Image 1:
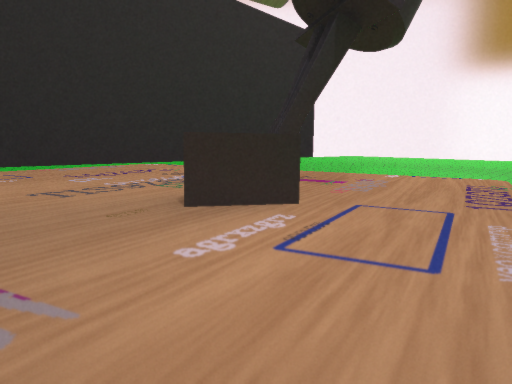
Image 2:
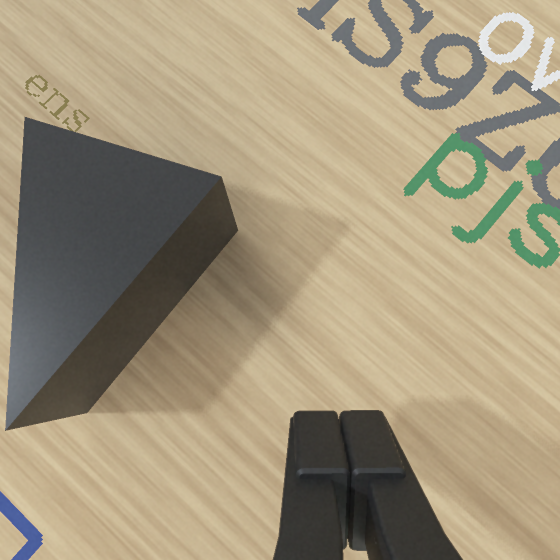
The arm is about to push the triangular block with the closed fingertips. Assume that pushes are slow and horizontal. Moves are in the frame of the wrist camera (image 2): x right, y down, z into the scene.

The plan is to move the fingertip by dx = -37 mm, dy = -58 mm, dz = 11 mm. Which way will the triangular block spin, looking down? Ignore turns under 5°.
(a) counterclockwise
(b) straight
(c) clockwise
a

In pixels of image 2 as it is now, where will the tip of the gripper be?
(147, 144)

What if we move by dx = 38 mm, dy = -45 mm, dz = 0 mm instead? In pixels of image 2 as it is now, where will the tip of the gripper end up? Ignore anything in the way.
(549, 197)

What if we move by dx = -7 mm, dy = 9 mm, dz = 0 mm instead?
(300, 495)
